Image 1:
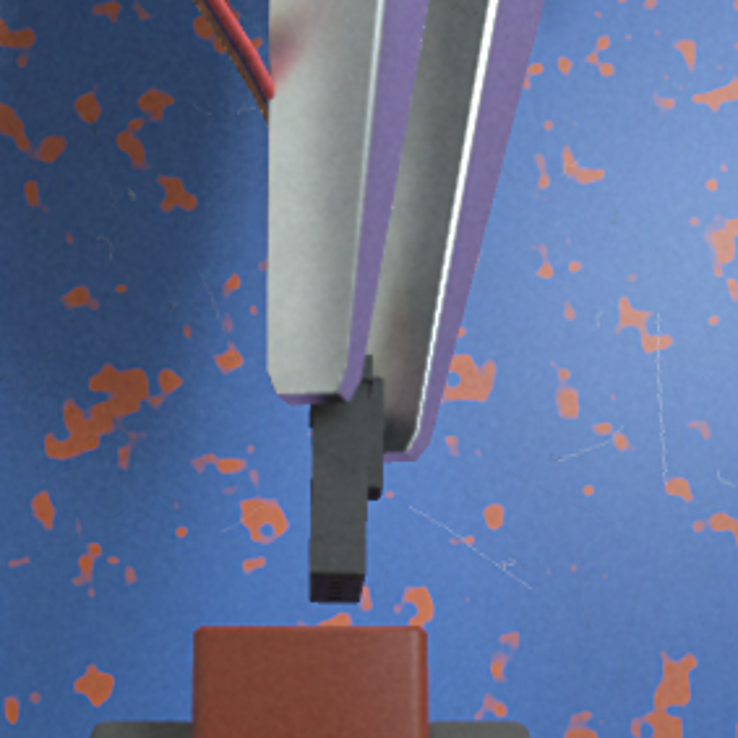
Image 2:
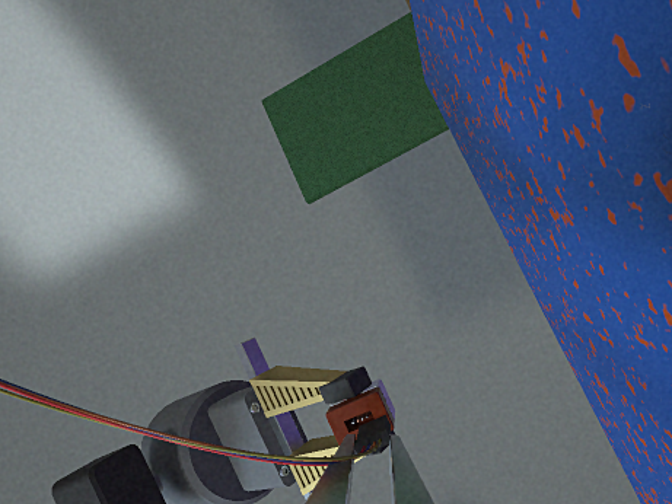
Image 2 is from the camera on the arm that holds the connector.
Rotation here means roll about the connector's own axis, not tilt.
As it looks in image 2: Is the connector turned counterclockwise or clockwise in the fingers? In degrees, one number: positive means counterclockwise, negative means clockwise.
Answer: 27

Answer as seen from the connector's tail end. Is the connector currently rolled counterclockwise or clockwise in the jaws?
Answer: Counterclockwise

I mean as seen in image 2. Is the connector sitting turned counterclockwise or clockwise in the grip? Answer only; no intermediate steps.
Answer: Counterclockwise
